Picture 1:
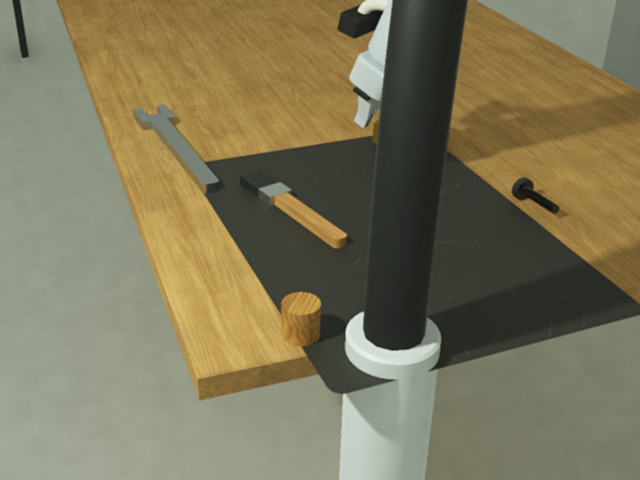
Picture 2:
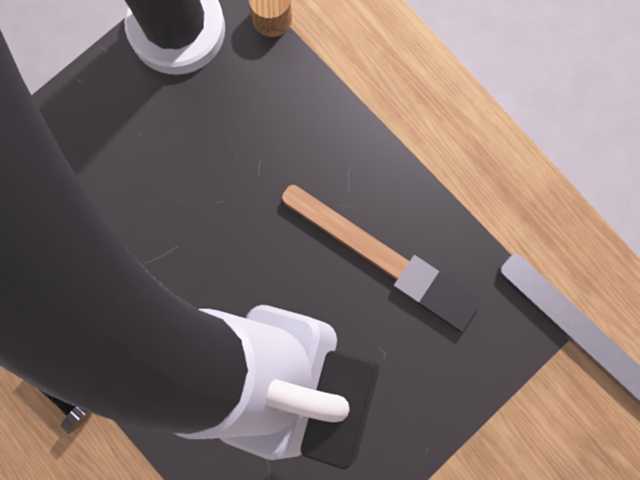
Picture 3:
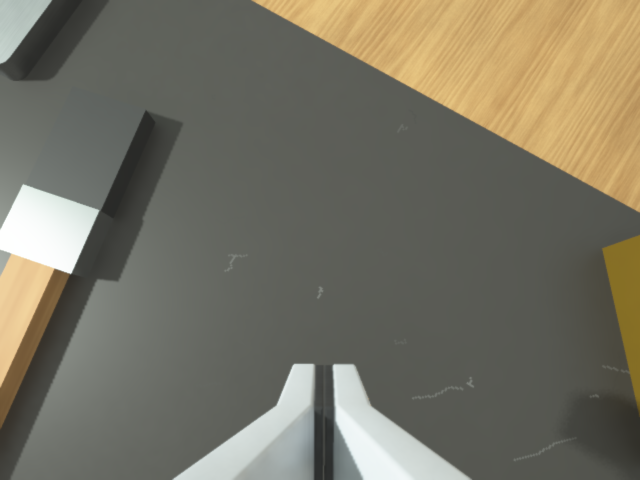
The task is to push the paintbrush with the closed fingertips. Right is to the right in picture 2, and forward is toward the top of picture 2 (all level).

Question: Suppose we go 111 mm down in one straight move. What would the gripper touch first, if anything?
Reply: The table
